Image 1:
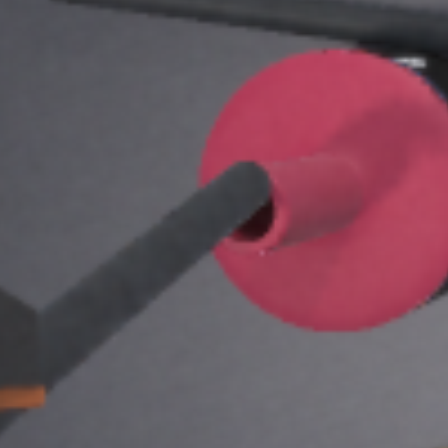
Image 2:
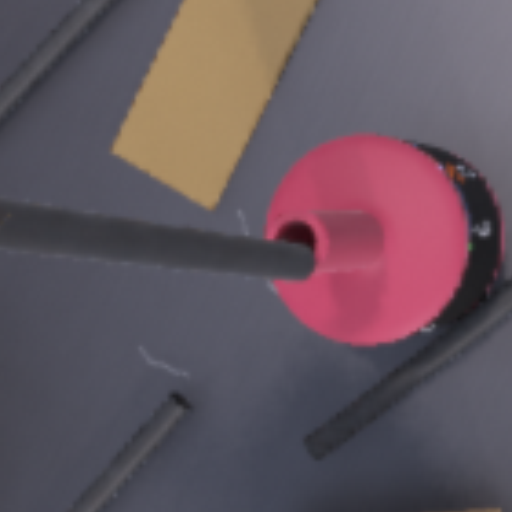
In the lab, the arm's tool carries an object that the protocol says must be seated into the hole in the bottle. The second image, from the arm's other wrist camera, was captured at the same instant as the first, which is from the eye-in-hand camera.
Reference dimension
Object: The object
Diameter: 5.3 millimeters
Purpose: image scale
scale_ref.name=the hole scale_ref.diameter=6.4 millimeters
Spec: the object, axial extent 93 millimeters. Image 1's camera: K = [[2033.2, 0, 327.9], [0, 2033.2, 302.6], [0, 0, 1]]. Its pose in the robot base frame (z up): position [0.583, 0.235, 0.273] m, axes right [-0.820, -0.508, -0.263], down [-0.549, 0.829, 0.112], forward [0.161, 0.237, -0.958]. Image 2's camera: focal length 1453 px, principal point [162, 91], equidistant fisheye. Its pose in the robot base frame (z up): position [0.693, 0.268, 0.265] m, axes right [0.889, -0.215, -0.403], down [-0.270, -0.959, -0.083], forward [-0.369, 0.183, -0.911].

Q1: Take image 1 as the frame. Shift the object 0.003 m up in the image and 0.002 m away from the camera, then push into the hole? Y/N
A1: No. That move goes the wrong way. Swing the object's rear end 9° up in the image, pivoting on its tip. Shift the object 0.003 m down in the image and 0.002 m away from the camera. Then guide it straight in.
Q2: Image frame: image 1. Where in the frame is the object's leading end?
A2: [246, 185]
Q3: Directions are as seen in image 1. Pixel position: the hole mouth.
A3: [245, 212]
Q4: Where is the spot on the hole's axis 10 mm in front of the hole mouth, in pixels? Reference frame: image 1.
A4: [215, 219]
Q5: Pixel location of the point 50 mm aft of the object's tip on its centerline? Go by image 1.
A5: [84, 318]
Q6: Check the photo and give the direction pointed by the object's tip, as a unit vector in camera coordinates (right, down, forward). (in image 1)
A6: [0.22, -0.27, 0.94]
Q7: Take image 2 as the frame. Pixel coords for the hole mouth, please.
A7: [295, 242]
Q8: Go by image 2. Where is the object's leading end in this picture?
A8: [298, 263]
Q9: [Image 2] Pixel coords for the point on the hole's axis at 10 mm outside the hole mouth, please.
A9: [272, 243]
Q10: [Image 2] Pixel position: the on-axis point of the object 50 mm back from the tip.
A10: [95, 236]
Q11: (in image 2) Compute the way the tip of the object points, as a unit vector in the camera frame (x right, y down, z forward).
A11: [0.52, 0.16, 0.84]
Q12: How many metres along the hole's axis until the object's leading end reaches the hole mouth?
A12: 0.003 m
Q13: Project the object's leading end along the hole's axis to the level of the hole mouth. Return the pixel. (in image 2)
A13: [305, 262]
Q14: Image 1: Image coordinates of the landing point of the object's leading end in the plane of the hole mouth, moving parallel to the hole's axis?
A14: [255, 183]
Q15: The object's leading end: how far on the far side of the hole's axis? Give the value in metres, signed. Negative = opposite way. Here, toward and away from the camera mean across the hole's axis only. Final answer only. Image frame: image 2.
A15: -0.001
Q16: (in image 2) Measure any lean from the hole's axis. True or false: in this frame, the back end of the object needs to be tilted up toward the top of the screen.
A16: False
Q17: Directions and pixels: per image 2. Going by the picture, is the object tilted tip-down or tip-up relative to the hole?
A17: tip-down
